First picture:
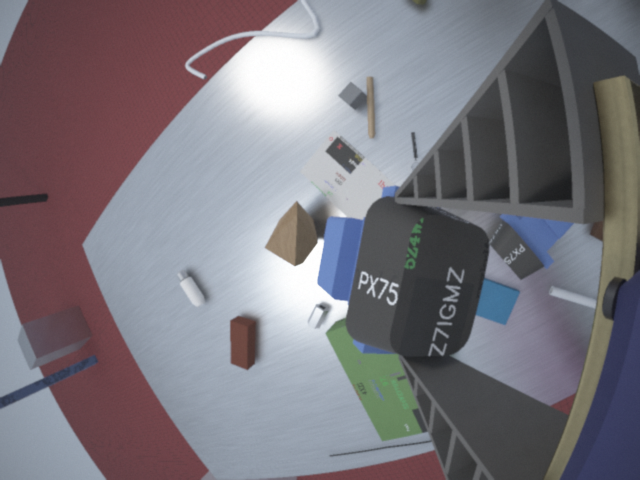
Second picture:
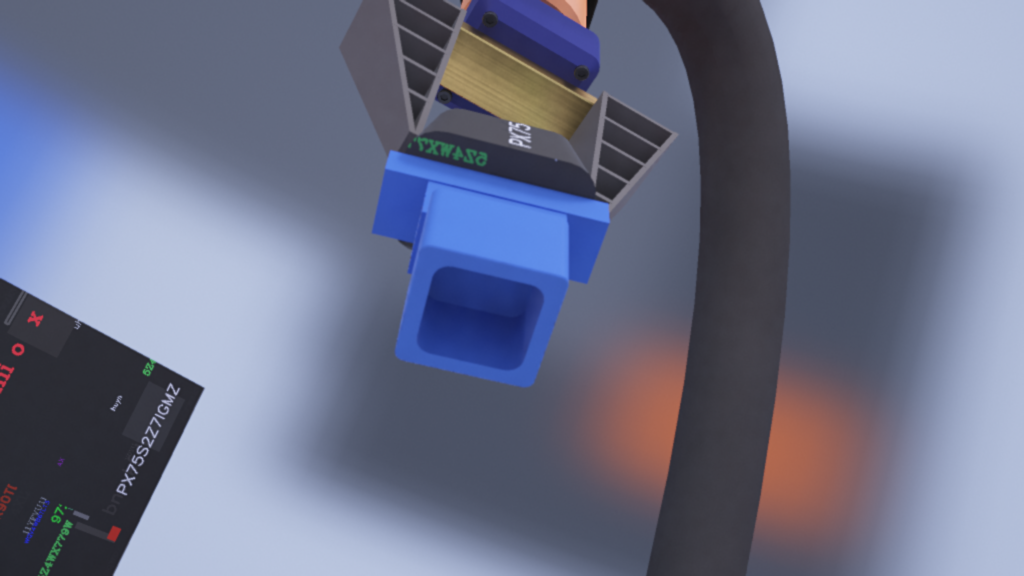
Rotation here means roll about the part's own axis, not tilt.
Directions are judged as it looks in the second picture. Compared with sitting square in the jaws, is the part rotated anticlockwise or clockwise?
anticlockwise

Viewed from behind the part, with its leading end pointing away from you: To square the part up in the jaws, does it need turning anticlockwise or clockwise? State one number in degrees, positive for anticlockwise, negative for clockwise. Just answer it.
16

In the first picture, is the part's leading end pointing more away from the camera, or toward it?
away

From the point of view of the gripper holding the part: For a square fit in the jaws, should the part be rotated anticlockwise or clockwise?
anticlockwise

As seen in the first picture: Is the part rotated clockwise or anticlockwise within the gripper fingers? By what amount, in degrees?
clockwise, 16°
